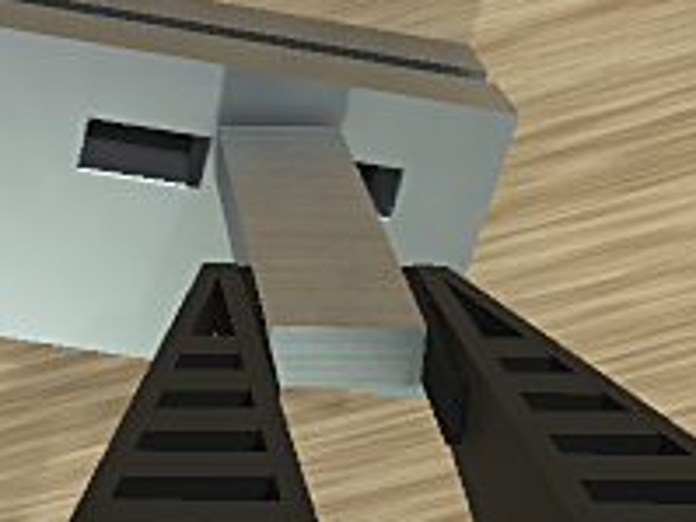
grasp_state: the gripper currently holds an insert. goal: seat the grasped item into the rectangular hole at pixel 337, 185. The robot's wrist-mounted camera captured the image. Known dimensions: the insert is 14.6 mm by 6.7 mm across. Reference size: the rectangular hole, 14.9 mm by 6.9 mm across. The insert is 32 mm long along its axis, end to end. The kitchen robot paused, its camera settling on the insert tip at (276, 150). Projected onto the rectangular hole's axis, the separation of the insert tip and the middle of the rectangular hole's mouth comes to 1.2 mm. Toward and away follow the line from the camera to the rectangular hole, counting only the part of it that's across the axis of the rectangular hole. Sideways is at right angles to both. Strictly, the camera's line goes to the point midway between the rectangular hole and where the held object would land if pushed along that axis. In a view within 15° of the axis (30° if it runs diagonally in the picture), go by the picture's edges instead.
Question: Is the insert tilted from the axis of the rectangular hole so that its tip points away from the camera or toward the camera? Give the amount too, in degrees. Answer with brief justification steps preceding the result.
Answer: If it were straight, the insert would be seen about 35° from end-on
It's seen about 35° from end-on
Its tail end leans 35 - 35 = 0°
Answer: 0°
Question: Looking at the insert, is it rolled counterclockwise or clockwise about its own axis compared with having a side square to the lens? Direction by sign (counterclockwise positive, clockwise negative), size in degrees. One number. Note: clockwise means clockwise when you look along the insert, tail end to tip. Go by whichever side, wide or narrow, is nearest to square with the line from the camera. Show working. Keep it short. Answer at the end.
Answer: Across its tip, its midline runs from (216, 149) to (337, 151)
Square to the camera, that would run from (218, 167) to (335, 133)
So it's rolled about 19° clockwise
Answer: -19
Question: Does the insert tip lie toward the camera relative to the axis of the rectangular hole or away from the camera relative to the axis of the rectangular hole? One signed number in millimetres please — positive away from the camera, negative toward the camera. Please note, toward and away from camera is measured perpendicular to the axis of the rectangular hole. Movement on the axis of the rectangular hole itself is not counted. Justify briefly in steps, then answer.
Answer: Tip at (276, 150), rectangular hole at (337, 185)
Gap along the axis ≈ 1.2 mm
Pushed straight in, it lands at (274, 144)
Its miss has a component of 57.7 px toward the camera
Scale that way ≈ 7.12 px/mm
Offset = 57.7 / 7.12 = 8.1 mm
Answer: -8.1
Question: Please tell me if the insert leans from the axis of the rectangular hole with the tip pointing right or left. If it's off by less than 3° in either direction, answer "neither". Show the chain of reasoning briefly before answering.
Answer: Tip at (276, 150)
30 mm back along its center line: (337, 338)
If it were straight, that would be at (337, 338)
The difference has a component of 0.0 px right
At about 10.68 px/mm, that's 0.0 / 10.68 = 0.0 mm
Its tail end leans asin(0.0 / 30) = 0° that way
Answer: neither
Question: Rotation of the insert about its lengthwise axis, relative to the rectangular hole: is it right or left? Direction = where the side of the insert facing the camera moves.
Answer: left
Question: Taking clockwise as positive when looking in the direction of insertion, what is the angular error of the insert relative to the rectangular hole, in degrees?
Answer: -10°
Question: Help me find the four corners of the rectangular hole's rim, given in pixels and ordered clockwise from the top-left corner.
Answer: (284, 151), (403, 170), (388, 218), (271, 199)
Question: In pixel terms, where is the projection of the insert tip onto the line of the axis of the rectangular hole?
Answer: (339, 191)
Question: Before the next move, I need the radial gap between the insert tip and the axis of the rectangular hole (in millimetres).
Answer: 9.8 mm
